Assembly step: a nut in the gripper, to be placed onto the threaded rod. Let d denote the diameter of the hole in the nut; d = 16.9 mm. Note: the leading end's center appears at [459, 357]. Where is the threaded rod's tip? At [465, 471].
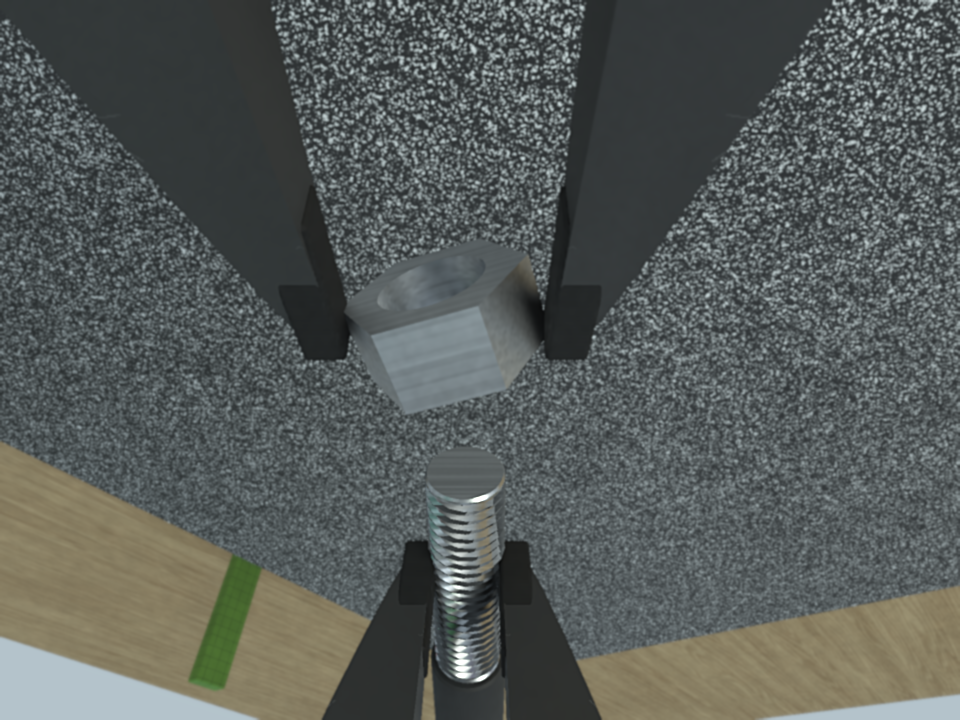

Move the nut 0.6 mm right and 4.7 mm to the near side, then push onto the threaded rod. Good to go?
Not yet. That move goes the wrong way. Tilt the nut's back end 17 deg right and 3 deg to the near side, pivoting on its leading end. Shift the nut 0.6 mm right and 4.7 mm to the far side. Then slide it straight on.
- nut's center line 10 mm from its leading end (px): [439, 302]
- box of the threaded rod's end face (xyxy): [426, 446, 503, 499]
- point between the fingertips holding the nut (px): [446, 340]
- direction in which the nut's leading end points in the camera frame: [0.29, 0.82, 0.48]
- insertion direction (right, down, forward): [0.00, 0.84, 0.55]
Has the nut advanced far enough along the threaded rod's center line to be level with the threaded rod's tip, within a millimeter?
no
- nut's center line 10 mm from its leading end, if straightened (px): [458, 301]
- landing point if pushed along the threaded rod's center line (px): [462, 489]
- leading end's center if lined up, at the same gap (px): [462, 342]
